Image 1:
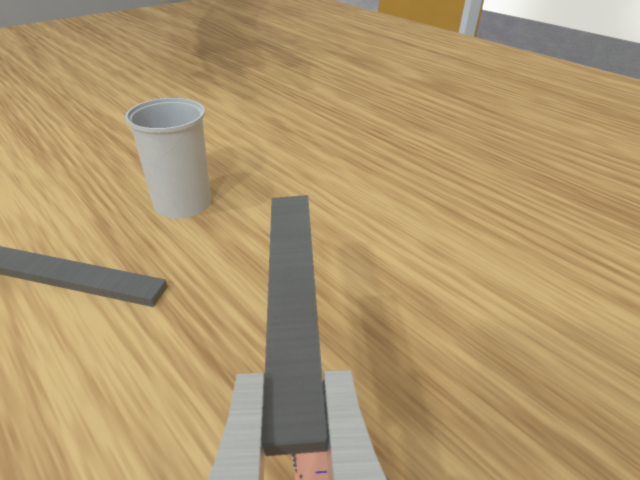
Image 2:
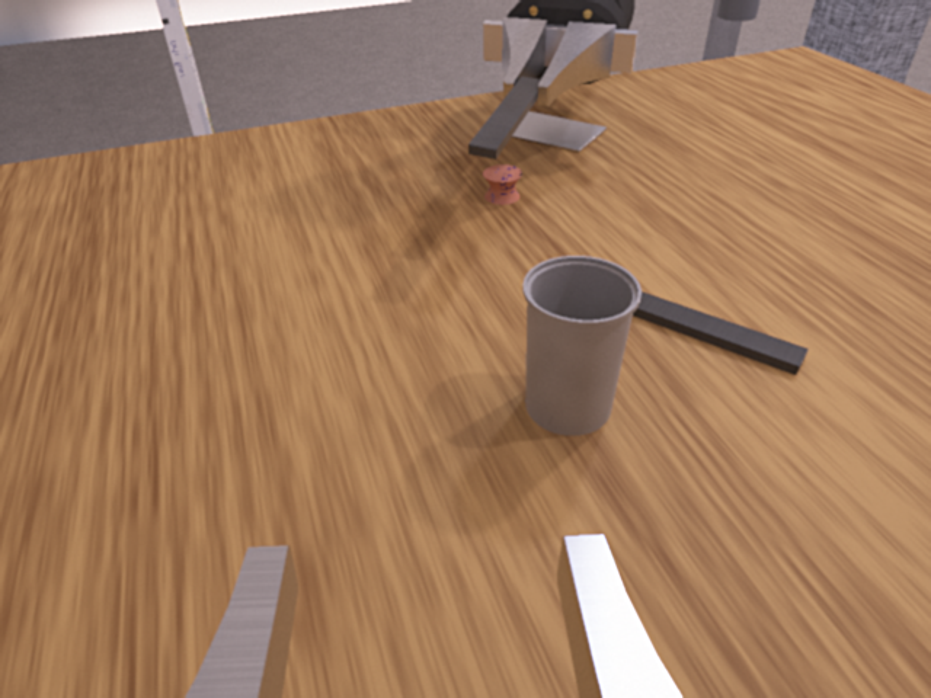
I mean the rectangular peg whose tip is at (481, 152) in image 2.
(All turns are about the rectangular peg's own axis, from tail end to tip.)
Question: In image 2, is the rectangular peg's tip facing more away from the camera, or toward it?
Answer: Toward

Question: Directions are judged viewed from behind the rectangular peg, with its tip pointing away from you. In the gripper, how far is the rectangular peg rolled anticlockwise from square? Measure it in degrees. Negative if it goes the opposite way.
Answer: +4
